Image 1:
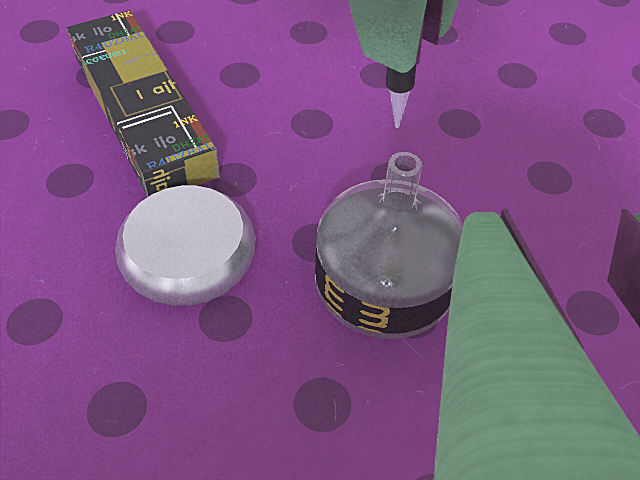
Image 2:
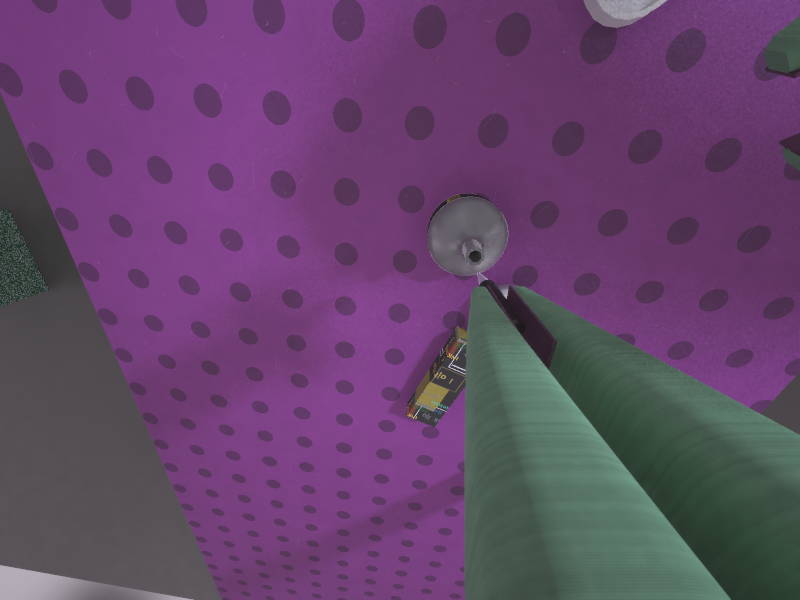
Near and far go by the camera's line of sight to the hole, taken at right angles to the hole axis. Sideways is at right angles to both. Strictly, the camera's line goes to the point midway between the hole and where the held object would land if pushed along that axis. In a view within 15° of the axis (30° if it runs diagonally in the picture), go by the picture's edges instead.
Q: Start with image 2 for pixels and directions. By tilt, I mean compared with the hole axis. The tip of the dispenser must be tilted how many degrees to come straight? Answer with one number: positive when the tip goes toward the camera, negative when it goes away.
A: -3.2°
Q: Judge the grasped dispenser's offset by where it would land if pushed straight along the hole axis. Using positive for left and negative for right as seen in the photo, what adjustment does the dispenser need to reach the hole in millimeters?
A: -2 mm
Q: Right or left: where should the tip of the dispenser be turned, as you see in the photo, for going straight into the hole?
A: right
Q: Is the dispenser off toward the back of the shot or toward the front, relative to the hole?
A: Toward the back
